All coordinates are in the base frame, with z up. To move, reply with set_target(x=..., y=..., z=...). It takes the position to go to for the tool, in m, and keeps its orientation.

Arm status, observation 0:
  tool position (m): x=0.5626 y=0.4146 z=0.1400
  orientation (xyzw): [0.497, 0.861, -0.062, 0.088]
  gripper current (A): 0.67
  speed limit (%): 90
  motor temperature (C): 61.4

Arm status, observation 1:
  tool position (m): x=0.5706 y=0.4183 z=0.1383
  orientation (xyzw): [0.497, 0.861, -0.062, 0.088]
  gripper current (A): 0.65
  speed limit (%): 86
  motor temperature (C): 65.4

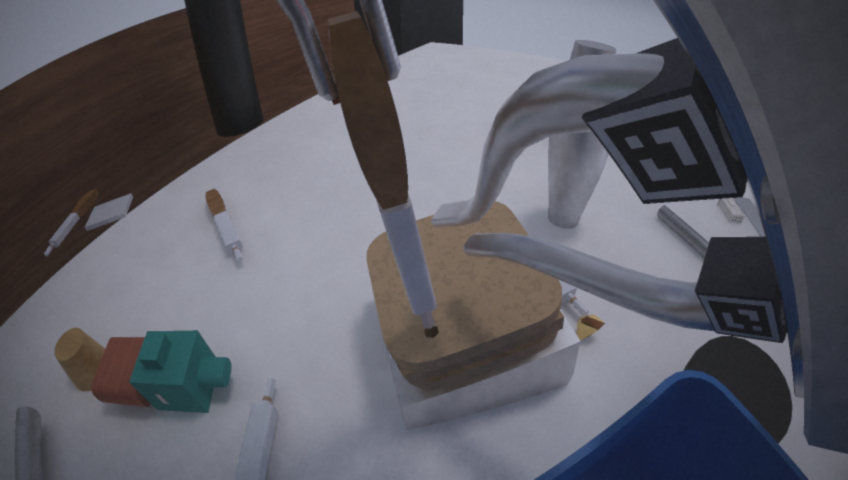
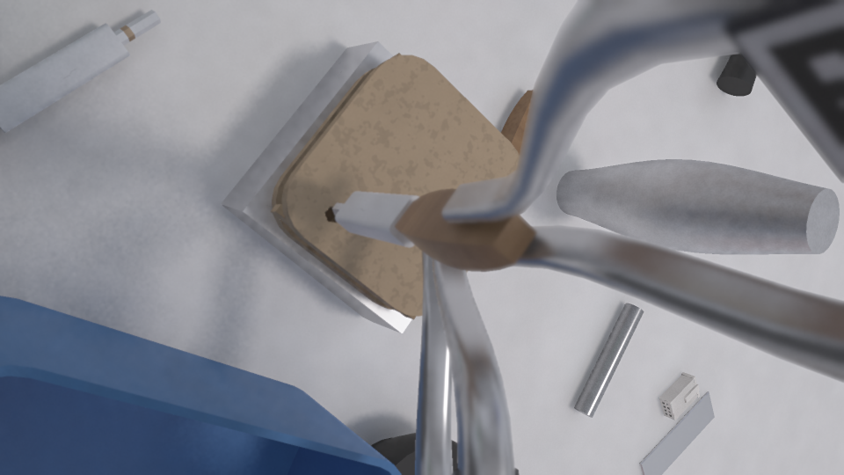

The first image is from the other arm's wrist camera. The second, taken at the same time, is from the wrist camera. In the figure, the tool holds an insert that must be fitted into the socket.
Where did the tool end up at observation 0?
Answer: x=0.5626 y=0.4146 z=0.1400

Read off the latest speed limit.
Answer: 86%

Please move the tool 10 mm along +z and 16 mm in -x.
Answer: set_target(x=0.5546, y=0.4183, z=0.1483)
